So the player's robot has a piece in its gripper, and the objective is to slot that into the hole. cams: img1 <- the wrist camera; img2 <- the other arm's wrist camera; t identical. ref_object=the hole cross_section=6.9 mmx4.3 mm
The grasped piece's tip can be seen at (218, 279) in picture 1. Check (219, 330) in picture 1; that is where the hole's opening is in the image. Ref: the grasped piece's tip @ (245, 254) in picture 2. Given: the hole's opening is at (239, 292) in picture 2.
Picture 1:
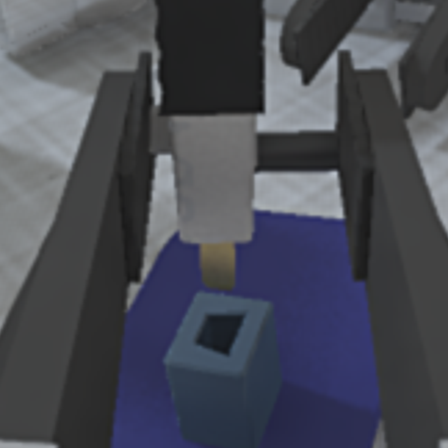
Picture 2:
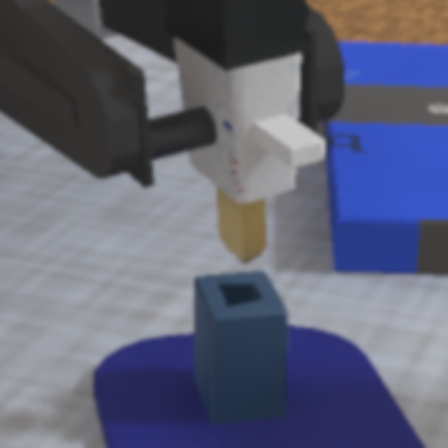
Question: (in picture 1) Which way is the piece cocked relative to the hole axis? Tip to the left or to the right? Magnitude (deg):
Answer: Left, 6°

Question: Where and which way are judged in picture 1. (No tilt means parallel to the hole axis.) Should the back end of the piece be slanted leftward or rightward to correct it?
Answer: It should be slanted leftward.

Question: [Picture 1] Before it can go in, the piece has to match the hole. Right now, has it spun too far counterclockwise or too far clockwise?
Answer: counterclockwise

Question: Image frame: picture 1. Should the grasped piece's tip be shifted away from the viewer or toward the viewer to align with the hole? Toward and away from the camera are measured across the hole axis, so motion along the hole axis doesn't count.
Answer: Toward

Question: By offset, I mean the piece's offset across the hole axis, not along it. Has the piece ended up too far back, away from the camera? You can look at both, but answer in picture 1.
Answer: Yes

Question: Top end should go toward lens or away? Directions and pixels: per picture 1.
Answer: toward

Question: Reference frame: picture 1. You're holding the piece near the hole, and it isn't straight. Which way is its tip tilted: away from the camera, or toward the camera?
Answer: toward

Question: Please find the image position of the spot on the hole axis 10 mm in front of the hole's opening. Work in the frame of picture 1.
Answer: (209, 270)

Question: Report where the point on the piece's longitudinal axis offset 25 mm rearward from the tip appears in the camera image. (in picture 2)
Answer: (236, 55)

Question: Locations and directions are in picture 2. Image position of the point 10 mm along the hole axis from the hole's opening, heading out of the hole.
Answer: (240, 217)

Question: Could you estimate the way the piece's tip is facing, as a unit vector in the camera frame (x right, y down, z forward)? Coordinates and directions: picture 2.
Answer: [-0.02, 0.82, 0.57]

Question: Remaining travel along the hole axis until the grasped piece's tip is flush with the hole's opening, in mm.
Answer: 6.2 mm

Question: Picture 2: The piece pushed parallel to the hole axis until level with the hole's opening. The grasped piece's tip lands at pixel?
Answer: (244, 300)

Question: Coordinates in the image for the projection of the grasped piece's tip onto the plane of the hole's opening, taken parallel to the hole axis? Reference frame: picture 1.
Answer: (224, 316)
